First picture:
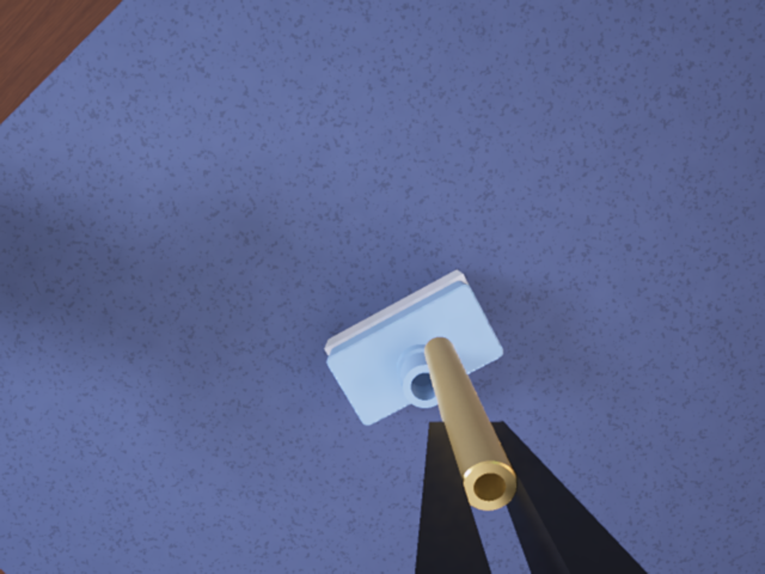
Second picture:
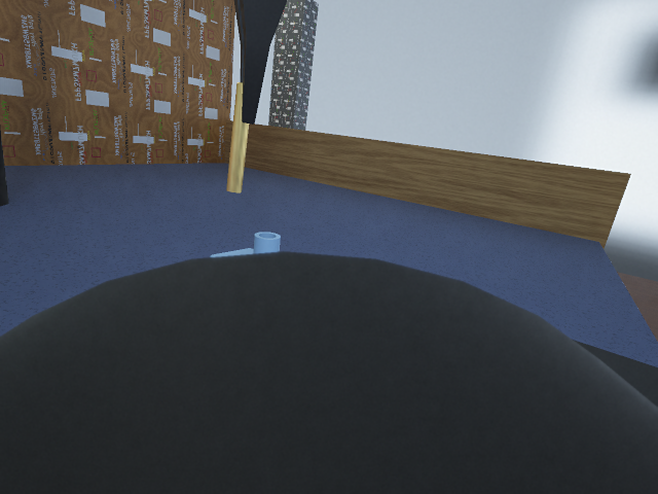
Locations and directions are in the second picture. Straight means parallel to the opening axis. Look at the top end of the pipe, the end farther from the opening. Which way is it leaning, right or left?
Right

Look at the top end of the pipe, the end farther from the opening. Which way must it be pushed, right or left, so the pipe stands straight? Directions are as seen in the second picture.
Left

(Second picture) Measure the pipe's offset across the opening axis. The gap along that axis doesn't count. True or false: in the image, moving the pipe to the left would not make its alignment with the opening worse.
False

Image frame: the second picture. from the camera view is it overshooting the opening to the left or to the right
to the left

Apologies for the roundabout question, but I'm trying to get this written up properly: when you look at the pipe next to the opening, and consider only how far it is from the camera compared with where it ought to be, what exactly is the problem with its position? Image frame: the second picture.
It's too close to the camera

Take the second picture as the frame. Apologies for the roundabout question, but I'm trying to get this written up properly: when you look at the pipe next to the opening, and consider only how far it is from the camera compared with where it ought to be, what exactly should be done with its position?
Move it farther from the camera
